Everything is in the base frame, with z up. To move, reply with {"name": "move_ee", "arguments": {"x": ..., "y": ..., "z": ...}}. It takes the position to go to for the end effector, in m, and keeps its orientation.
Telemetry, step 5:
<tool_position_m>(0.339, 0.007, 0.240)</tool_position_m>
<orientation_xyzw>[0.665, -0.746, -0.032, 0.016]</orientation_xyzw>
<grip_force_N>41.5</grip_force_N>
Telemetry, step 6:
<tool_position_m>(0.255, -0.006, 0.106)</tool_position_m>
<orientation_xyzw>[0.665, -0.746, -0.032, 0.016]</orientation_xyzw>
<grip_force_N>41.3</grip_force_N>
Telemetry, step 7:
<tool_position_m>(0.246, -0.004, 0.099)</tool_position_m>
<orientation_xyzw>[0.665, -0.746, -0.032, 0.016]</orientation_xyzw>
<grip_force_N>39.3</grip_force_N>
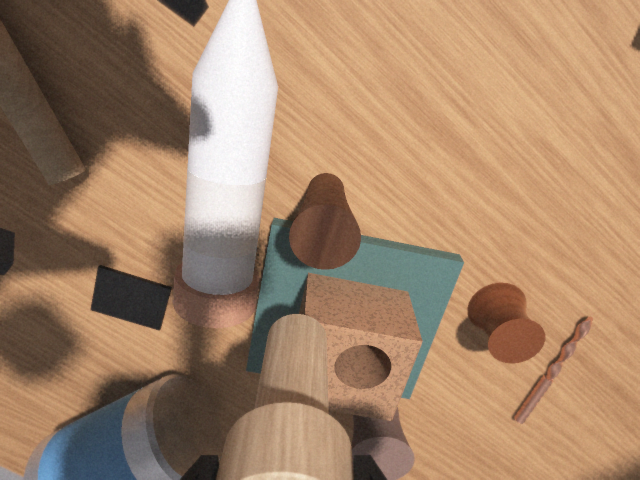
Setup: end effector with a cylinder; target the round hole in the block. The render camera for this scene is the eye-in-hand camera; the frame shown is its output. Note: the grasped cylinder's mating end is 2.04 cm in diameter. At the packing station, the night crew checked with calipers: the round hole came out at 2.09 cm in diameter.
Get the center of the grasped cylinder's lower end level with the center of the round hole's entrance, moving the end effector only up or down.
{"name": "move_ee", "arguments": {"x": 0.246, "y": -0.004, "z": 0.095}}
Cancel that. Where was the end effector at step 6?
(0.255, -0.006, 0.106)
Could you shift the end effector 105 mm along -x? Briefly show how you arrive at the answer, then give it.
Now at (0.246, -0.004, 0.099)
Move by (-0.105, 0.000, 0.000)
x: 0.246 - 0.105 = 0.141
y: -0.004 + 0.000 = -0.004
z: 0.099 + 0.000 = 0.099
=> {"name": "move_ee", "arguments": {"x": 0.141, "y": -0.004, "z": 0.099}}
